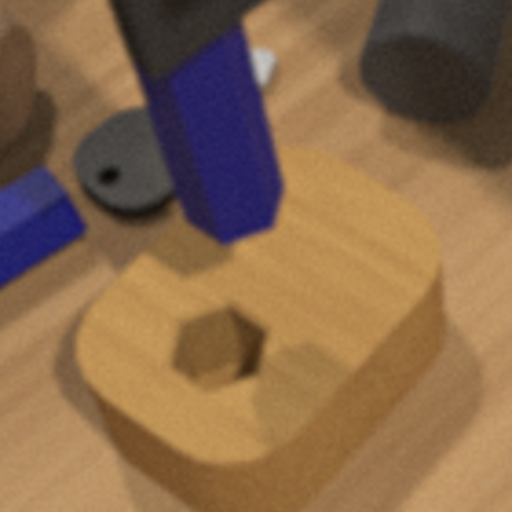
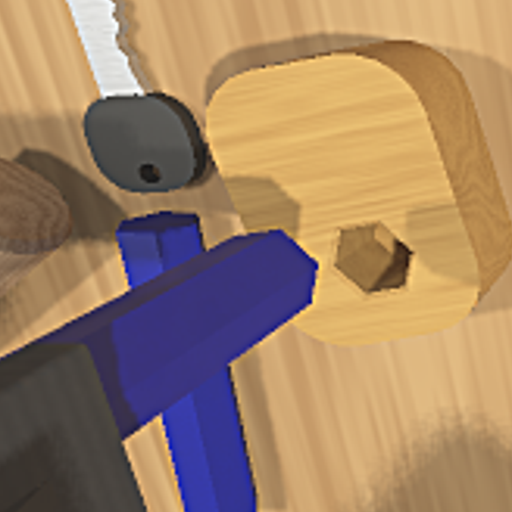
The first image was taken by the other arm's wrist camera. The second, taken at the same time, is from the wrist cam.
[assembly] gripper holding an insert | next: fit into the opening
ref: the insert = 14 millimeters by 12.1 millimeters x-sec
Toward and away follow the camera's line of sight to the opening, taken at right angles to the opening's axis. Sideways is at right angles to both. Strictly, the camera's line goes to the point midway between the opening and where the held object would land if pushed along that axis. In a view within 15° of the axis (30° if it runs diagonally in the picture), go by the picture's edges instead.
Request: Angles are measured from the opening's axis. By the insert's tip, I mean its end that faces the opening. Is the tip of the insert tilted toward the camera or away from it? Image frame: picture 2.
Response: toward

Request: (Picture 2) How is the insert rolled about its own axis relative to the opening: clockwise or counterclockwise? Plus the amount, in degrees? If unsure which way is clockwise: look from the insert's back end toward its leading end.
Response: 1° clockwise

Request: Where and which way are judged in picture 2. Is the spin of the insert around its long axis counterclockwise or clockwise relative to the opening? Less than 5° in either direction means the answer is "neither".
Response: neither

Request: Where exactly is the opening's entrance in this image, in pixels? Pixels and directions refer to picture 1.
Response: (218, 345)

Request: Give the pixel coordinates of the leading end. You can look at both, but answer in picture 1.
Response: (235, 205)

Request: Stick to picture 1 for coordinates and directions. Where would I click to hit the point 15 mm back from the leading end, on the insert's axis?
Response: (214, 132)

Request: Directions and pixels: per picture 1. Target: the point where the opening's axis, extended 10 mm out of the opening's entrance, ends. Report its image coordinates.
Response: (207, 306)

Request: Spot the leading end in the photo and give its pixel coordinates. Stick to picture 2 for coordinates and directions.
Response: (275, 269)

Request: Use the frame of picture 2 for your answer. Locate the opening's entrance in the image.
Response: (370, 260)

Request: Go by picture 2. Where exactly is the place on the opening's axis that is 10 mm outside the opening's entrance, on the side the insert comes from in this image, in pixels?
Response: (342, 282)

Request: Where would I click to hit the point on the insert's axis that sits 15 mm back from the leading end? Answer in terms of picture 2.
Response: (203, 314)

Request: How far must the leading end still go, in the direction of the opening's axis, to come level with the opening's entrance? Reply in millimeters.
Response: 24.6 mm

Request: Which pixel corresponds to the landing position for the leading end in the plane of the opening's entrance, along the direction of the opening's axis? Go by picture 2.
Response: (356, 216)

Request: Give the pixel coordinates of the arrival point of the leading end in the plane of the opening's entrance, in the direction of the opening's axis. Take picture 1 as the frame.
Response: (259, 307)

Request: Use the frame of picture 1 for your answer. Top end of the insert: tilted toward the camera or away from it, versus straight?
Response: Away
